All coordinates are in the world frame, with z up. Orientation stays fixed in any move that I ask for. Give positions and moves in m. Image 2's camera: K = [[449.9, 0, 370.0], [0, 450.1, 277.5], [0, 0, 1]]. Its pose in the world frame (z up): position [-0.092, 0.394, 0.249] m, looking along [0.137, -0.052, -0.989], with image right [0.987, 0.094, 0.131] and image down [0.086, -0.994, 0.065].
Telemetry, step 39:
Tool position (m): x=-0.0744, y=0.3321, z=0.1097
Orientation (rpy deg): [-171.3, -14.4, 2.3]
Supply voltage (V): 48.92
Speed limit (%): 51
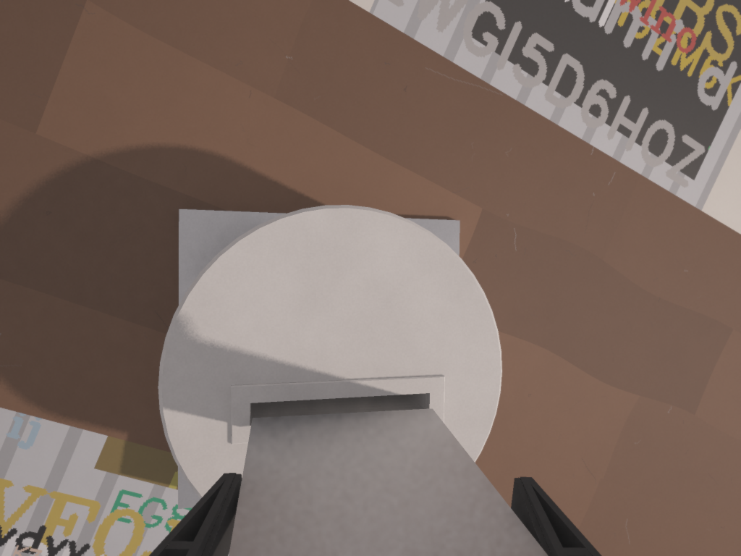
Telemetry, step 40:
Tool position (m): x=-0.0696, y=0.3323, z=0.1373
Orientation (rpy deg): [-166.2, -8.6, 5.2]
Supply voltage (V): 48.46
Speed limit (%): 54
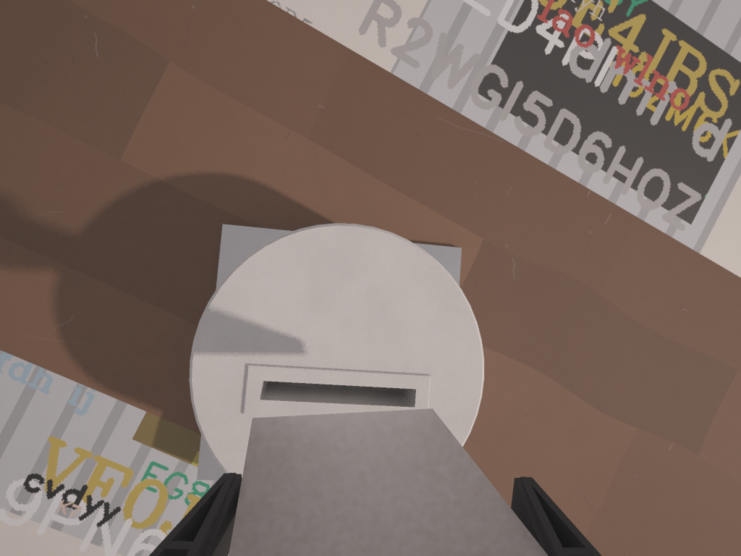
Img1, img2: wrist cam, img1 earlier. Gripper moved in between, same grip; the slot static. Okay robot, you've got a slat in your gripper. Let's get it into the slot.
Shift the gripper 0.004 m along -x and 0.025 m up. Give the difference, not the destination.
x=-0.0040, y=0.0000, z=0.0250
